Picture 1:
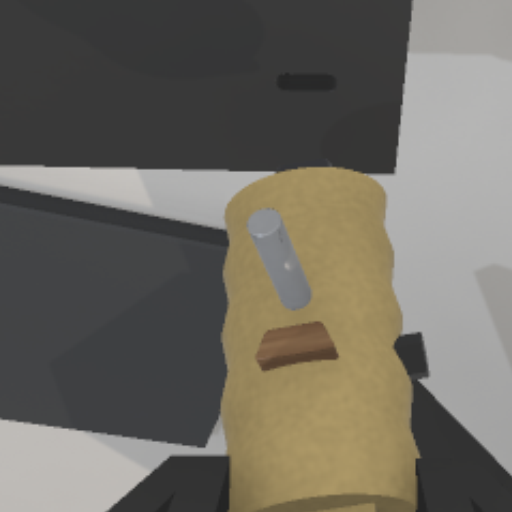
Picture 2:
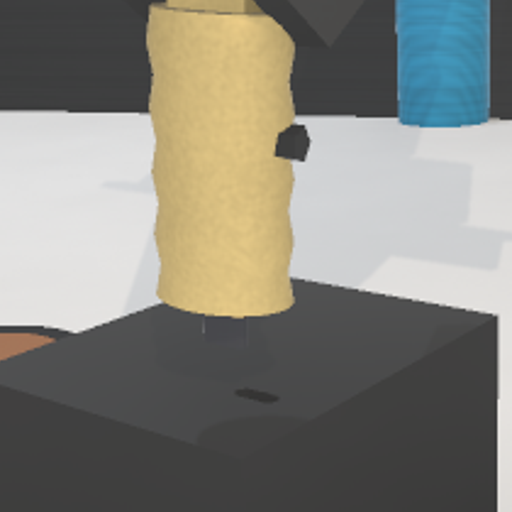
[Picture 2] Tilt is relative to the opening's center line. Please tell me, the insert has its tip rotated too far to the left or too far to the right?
Too far to the left.
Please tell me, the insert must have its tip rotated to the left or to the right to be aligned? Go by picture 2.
To the right.
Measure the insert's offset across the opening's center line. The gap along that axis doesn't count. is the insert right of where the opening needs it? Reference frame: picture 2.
no
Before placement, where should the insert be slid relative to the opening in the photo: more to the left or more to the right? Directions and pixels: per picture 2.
It should be slid more to the right.
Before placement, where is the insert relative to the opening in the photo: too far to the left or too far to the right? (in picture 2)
It's too far to the left.
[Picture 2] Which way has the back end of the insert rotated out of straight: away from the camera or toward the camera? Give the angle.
Toward the camera, 3°
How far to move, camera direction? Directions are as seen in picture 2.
3.0 mm away from the camera.
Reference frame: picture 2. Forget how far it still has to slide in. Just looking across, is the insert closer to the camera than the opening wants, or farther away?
closer
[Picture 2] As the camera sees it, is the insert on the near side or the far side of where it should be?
the near side
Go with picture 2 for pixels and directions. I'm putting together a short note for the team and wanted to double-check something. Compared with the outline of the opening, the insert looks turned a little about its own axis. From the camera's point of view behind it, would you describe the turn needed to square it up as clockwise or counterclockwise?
Clockwise
